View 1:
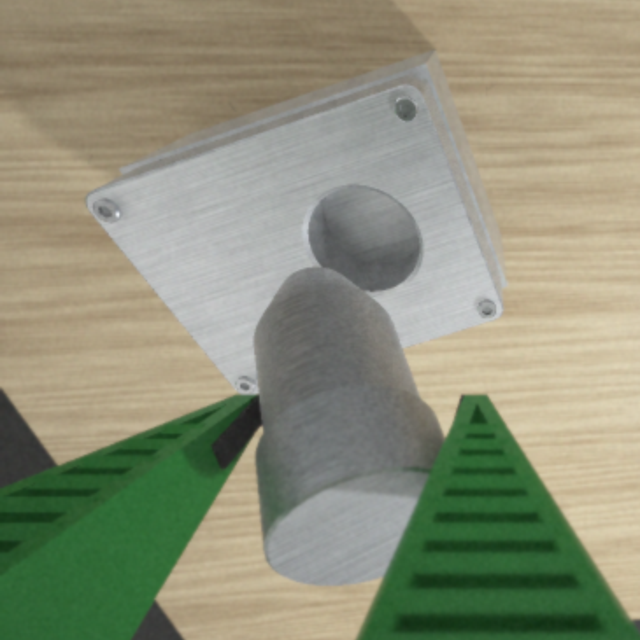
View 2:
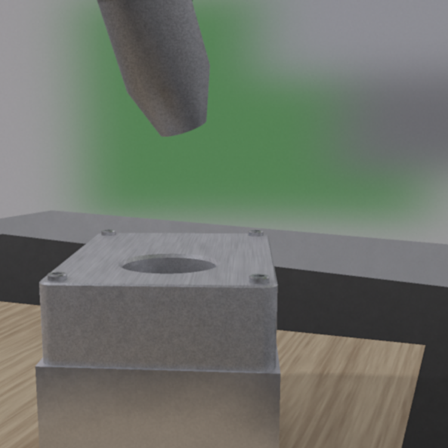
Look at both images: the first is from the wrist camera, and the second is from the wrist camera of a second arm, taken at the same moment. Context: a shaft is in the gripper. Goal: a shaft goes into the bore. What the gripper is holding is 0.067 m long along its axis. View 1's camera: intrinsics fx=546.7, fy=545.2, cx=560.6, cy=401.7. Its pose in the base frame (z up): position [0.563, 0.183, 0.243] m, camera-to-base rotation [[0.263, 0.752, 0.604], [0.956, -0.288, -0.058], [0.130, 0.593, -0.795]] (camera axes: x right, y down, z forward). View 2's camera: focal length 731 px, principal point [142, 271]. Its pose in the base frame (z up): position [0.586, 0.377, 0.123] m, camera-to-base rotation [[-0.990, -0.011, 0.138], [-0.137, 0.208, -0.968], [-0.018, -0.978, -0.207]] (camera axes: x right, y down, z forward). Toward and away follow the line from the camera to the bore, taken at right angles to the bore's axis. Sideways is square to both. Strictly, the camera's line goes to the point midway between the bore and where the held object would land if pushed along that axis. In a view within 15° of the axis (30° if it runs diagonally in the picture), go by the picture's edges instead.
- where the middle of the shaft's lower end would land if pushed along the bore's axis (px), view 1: [351, 230]
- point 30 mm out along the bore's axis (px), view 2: [168, 176]
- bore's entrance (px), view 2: [169, 263]
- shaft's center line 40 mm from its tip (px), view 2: [146, 7]
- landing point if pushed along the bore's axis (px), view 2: [184, 262]
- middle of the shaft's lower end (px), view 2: [183, 127]
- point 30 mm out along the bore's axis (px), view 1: [346, 285]
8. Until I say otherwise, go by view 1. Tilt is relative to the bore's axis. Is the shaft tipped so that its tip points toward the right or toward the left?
Its tip points toward the left.
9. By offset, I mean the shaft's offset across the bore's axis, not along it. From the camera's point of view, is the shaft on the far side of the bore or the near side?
The near side
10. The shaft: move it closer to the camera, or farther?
Farther
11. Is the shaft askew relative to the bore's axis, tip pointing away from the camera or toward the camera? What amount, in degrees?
0°
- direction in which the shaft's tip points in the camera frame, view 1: [-0.41, -0.69, 0.60]
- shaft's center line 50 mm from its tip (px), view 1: [355, 456]
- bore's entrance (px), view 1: [364, 244]
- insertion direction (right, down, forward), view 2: [0.02, 0.98, 0.21]
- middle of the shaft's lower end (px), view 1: [317, 297]
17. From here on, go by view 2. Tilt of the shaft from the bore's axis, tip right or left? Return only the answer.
right
